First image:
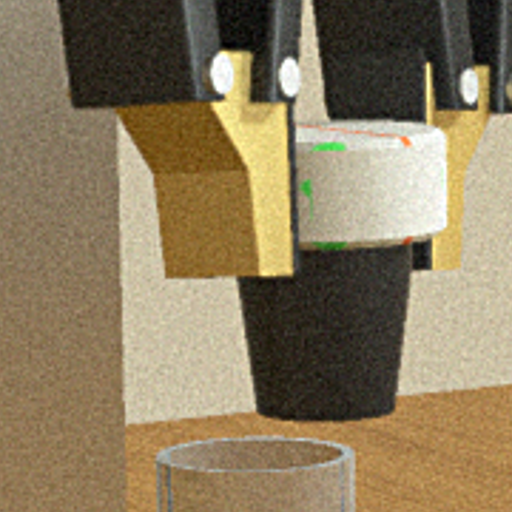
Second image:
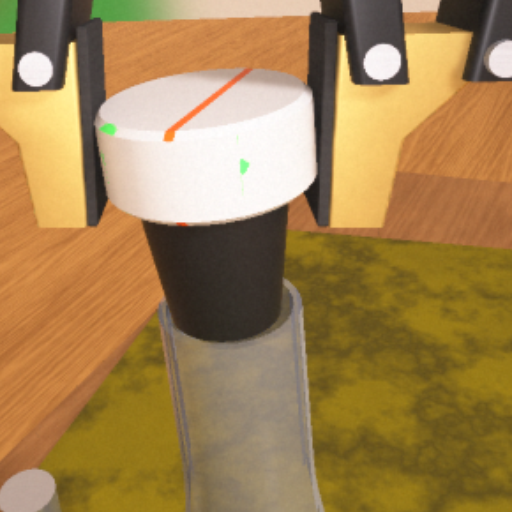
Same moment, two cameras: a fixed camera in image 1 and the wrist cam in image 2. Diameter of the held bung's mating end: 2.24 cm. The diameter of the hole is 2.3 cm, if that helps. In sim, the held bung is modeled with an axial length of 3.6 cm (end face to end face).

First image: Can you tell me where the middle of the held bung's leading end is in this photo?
(325, 410)
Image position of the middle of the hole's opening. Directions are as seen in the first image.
(254, 454)
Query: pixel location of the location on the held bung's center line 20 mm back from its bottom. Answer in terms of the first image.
(323, 255)
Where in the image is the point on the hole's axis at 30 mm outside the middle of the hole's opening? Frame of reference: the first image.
(250, 225)
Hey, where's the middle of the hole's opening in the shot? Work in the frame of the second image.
(228, 304)
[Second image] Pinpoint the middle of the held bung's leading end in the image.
(225, 308)
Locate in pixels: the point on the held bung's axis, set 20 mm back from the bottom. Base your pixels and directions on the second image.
(212, 196)
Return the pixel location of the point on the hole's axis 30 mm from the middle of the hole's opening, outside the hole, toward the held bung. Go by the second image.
(210, 149)
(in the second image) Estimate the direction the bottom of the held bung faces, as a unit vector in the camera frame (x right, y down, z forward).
[0.15, 0.92, 0.35]
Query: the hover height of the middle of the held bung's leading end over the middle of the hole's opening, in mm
6.6
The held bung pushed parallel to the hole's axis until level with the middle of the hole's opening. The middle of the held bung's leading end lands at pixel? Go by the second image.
(229, 342)
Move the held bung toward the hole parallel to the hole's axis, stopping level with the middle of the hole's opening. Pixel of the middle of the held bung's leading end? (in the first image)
(326, 461)
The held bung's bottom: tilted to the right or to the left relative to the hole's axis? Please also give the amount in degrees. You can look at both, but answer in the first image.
0°
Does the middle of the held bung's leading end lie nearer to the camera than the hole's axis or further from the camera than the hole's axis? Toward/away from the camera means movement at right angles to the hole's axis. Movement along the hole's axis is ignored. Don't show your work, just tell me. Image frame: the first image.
Nearer
